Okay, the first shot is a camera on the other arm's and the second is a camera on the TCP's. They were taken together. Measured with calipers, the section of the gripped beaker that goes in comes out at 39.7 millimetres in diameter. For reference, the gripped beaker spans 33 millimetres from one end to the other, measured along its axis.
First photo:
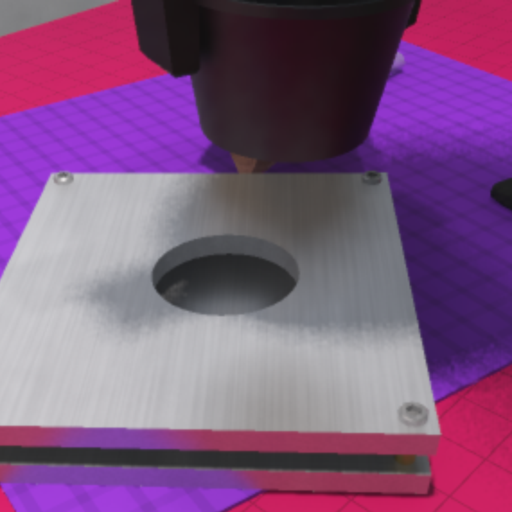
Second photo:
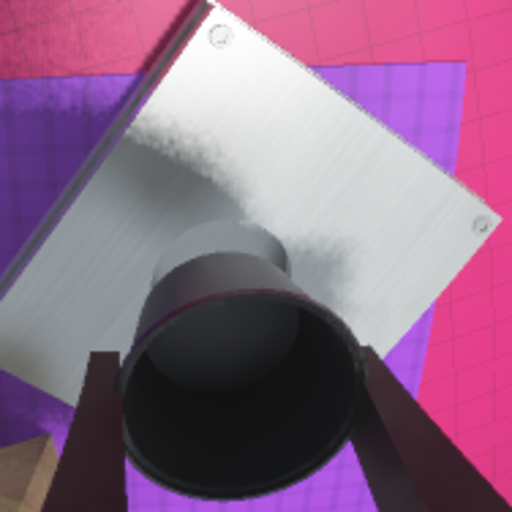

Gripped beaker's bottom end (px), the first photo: [284, 123]
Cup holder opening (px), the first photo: [225, 272]
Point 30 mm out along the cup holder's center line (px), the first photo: [222, 171]
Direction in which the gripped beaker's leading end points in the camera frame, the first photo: [0.00, 0.70, 0.71]
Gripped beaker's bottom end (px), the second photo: [221, 325]
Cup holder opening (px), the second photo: [222, 282]
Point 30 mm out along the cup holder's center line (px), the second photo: [240, 339]
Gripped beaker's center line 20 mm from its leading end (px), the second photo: [233, 372]
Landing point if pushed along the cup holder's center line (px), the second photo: [196, 238]
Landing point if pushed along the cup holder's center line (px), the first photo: [280, 288]
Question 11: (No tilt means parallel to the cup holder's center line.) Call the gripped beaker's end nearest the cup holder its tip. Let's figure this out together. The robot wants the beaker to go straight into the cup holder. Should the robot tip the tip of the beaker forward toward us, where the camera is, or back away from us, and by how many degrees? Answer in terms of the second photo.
Forward toward us, 2 degrees.
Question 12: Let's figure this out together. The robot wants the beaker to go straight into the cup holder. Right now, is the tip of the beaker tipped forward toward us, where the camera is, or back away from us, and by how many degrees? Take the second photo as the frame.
Back away from us, 2 degrees.
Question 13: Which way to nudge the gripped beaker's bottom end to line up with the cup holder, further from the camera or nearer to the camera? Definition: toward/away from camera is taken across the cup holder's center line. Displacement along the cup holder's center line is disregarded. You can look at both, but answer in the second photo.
Further
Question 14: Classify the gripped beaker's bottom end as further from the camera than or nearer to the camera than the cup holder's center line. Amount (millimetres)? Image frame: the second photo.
17 mm nearer
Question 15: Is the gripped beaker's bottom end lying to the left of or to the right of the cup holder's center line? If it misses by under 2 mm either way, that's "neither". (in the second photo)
Left
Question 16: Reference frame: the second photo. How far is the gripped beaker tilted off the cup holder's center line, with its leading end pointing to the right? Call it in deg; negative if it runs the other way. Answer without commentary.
0
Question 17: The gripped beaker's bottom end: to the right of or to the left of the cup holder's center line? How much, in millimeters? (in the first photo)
15 mm right
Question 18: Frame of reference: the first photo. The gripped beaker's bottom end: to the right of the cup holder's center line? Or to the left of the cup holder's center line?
Right
